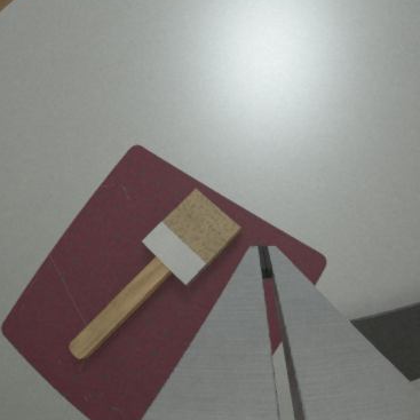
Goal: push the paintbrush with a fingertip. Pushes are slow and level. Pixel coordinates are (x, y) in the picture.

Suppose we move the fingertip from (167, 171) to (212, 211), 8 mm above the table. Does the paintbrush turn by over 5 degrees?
Yes
